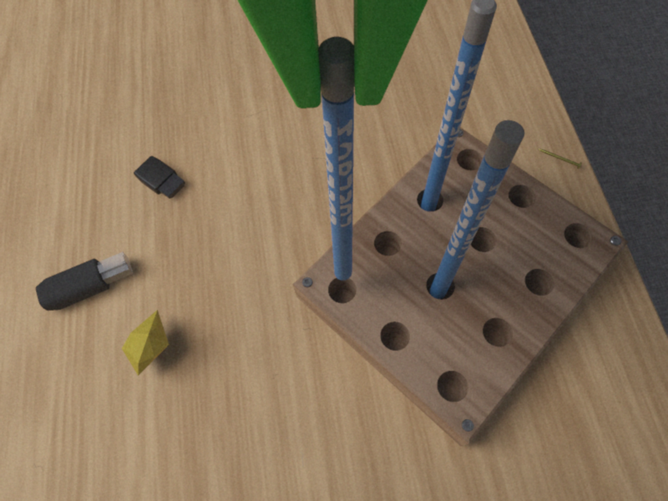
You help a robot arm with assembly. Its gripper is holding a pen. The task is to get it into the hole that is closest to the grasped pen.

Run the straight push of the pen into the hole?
Yes. It's lined up and straight, so slide it straight in.
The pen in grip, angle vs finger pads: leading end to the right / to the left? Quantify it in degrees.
0 deg
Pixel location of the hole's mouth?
(342, 289)
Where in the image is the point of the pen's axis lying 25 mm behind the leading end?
(342, 260)
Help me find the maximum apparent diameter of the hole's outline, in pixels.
28
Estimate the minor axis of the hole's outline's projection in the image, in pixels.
27
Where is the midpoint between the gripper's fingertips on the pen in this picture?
(337, 86)
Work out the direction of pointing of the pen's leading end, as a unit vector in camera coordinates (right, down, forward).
[0.03, 0.41, 0.91]
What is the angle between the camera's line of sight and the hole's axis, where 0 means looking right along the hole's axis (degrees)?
20
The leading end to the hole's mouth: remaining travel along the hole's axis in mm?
13.6 mm
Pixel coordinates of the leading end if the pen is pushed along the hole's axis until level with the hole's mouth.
(343, 289)
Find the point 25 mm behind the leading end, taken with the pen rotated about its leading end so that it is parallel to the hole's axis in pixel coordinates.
(342, 260)
